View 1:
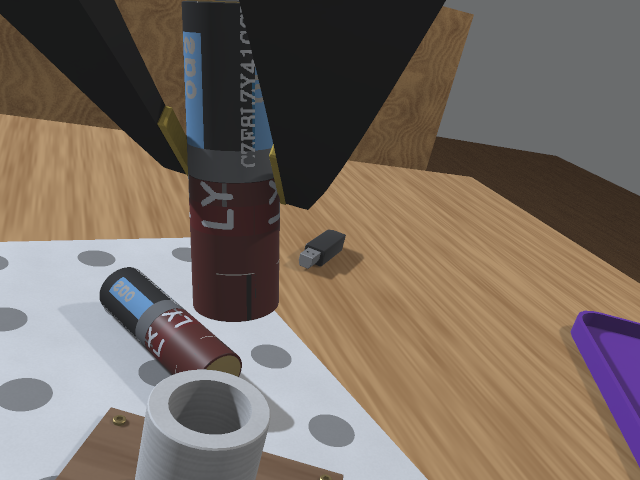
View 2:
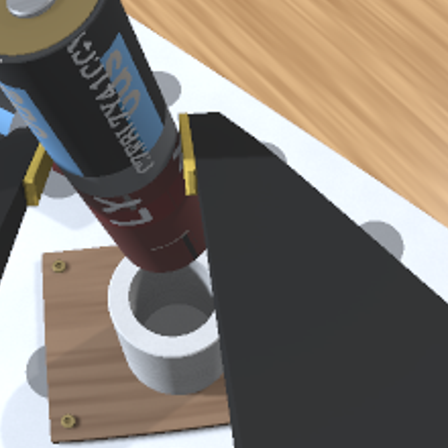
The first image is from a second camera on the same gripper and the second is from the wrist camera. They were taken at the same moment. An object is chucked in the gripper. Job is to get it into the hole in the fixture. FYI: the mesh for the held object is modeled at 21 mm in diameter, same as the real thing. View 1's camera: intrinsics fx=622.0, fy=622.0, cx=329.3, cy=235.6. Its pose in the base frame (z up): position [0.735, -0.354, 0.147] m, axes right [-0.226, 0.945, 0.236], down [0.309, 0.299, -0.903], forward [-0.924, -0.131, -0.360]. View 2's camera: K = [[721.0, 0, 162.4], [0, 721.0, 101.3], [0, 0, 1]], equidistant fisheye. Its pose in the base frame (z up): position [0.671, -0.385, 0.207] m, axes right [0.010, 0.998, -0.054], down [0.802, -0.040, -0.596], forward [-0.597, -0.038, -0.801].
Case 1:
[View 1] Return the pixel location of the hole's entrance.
(210, 405)
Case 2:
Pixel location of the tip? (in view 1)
(236, 303)
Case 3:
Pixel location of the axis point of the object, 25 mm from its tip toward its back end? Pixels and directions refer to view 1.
(235, 207)
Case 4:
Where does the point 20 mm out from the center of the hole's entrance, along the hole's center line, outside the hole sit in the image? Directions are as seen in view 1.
(224, 340)
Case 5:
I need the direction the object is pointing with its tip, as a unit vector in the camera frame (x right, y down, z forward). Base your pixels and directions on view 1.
[-0.04, 0.94, 0.33]
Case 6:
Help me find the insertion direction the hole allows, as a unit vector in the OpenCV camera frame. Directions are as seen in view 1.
[-0.24, 0.90, 0.36]
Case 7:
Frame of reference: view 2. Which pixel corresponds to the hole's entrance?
(172, 294)
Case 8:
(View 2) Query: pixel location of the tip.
(166, 227)
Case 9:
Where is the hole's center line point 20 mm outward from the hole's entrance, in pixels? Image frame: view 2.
(168, 261)
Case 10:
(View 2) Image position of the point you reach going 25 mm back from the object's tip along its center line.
(131, 168)
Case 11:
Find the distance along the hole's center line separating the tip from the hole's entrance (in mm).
28.5
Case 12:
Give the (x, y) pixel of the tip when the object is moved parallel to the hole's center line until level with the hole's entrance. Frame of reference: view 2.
(172, 279)
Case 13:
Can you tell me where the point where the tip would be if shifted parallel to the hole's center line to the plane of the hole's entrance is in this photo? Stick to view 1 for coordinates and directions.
(216, 396)
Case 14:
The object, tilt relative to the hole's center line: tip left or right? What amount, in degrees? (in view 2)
12° right
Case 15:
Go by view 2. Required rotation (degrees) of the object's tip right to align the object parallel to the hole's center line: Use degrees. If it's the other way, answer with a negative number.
-12
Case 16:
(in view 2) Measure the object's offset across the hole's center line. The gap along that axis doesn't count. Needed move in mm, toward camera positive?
4.1 mm
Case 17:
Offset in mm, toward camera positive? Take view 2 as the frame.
-4.1 mm
